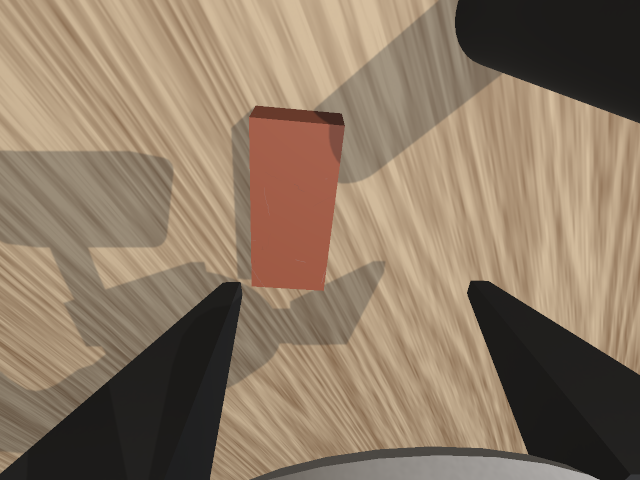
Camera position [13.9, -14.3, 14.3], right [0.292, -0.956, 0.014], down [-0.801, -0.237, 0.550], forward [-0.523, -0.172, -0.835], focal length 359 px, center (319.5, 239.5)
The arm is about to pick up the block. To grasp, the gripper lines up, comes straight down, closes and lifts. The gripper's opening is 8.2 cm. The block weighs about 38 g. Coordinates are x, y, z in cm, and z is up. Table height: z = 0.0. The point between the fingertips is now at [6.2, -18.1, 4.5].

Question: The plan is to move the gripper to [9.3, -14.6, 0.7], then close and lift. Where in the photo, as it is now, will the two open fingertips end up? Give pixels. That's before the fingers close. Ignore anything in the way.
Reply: [181, 143] and [394, 143]

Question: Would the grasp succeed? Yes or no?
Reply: Yes
